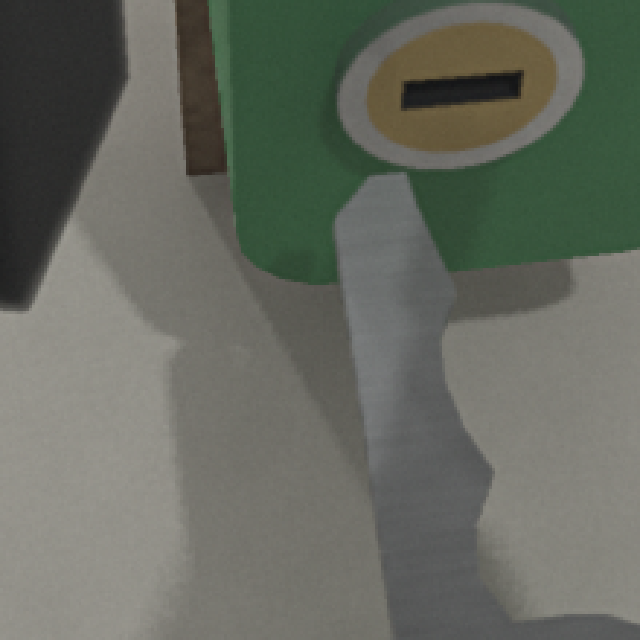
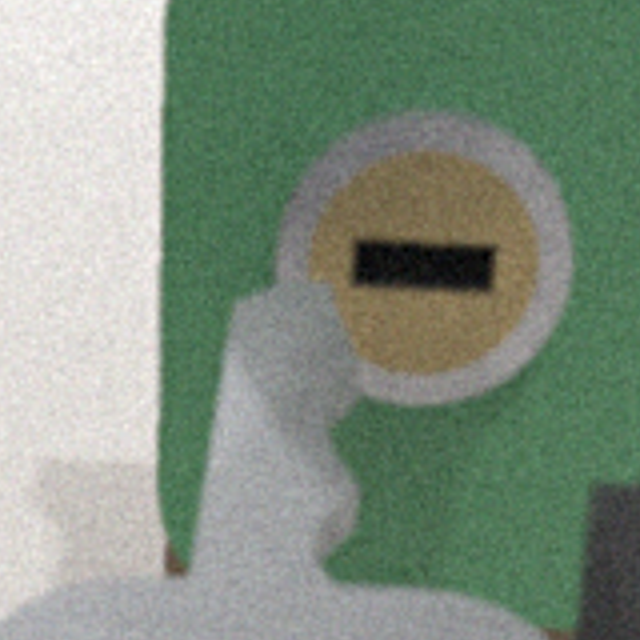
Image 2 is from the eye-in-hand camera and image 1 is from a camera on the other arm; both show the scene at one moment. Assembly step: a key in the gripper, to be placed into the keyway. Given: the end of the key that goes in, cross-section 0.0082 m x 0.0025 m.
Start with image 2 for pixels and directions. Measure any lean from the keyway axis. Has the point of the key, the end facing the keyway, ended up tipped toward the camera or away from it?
Toward the camera
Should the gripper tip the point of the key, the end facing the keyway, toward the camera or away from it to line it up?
Away from it
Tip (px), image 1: (387, 182)
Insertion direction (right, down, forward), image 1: [-0.16, -0.68, 0.71]
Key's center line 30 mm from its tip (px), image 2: (278, 605)
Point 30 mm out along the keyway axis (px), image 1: (553, 459)
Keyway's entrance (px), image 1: (462, 89)
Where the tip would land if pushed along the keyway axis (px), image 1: (370, 98)
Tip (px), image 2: (308, 301)
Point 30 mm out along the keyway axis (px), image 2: (430, 457)
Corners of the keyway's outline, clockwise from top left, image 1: (402, 80), (523, 69), (519, 98), (400, 109)
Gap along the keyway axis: 7.7 mm
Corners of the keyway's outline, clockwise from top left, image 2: (352, 237), (498, 244), (493, 294), (349, 287)
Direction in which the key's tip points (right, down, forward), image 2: [0.10, -0.63, 0.77]
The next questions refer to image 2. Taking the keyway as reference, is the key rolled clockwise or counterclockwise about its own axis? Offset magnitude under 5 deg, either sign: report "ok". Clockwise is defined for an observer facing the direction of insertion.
ok
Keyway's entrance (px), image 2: (423, 266)
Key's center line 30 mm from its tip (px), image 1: (462, 626)
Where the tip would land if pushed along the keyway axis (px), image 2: (313, 260)
